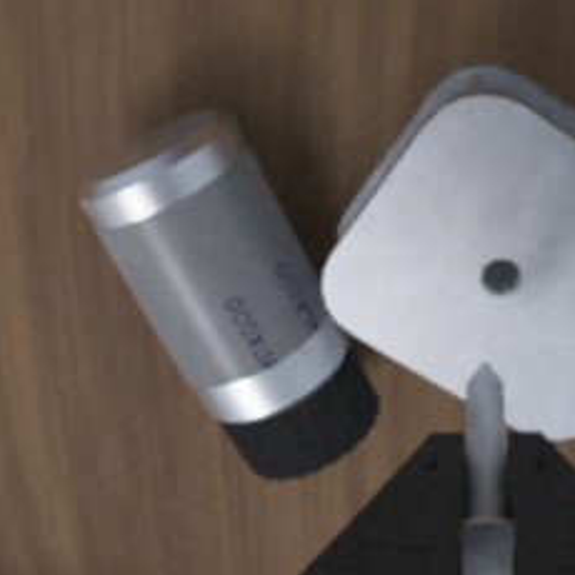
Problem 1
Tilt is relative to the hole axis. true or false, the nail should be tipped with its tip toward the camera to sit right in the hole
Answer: true
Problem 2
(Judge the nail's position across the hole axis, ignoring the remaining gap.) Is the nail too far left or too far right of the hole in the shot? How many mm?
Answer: Left, 2.8 mm
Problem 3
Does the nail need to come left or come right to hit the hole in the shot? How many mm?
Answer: Right, 2.8 mm
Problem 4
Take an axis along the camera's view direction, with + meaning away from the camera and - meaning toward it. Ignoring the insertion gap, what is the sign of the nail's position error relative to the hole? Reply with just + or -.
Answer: +
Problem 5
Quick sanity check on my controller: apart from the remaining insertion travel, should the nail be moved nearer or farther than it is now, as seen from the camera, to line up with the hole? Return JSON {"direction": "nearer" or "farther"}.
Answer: {"direction": "nearer"}
